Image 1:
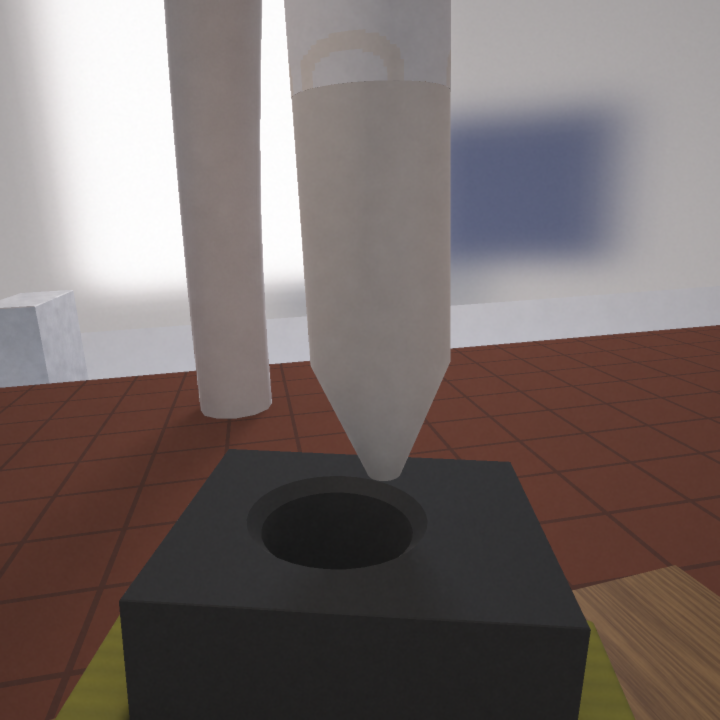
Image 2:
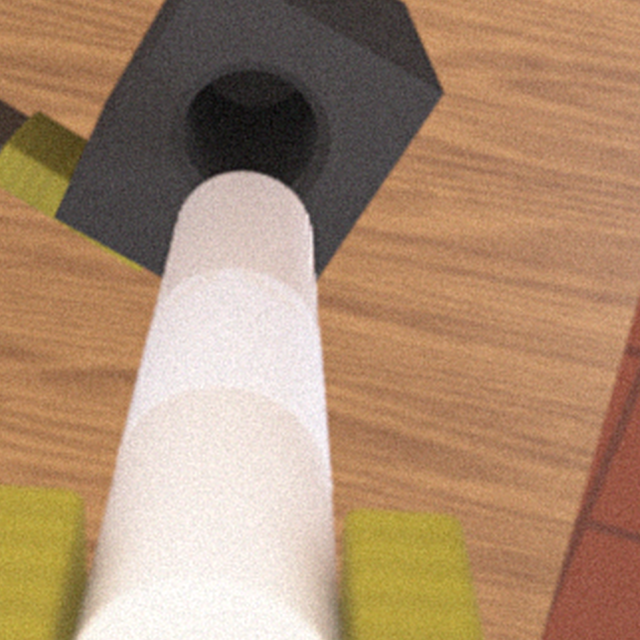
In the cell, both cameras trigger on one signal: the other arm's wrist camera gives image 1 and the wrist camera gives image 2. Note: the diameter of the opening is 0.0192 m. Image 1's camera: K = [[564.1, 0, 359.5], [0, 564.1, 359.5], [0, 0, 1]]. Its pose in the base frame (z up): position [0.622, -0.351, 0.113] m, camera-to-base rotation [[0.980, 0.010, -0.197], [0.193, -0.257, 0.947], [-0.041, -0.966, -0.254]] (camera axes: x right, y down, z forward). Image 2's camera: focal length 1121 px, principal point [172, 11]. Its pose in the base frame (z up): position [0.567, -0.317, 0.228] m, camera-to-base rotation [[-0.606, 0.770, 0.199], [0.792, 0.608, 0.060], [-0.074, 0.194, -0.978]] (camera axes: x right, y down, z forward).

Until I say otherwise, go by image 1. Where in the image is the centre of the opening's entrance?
[337, 515]
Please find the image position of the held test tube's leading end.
[384, 473]
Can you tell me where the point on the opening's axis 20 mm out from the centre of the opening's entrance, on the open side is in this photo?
[340, 362]
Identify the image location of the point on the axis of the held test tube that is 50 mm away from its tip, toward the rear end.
[368, 42]
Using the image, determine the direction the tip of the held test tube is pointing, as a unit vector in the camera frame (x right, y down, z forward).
[0.04, 0.96, 0.28]
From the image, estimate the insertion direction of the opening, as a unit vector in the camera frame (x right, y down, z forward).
[-0.02, 0.97, 0.24]
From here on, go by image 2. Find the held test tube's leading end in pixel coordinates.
[247, 195]
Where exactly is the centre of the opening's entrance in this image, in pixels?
[249, 139]
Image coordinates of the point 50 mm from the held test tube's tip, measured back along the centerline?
[231, 375]
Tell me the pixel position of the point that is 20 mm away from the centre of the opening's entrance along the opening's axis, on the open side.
[245, 198]
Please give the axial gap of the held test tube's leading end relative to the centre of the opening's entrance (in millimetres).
5 mm
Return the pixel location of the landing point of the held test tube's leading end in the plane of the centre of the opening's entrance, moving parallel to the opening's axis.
[247, 181]
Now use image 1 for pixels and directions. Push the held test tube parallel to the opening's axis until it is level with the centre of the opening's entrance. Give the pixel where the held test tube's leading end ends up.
[383, 506]
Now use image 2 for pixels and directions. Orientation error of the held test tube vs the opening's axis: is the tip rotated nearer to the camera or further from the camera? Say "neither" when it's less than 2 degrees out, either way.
Further
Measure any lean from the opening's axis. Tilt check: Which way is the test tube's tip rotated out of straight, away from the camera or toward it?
The tip is rotated 4° away from the camera.
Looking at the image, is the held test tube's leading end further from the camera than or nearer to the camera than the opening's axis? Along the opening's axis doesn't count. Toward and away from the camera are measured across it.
Further
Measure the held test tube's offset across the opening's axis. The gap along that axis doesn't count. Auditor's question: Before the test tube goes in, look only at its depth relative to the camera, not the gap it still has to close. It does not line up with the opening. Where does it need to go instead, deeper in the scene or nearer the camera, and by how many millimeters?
Nearer the camera, 6 mm
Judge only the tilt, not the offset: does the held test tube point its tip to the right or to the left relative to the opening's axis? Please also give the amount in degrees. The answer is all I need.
0 degrees
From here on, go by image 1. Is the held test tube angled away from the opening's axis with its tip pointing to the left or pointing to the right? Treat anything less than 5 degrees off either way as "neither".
neither
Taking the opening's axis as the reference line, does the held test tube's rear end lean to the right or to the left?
Left
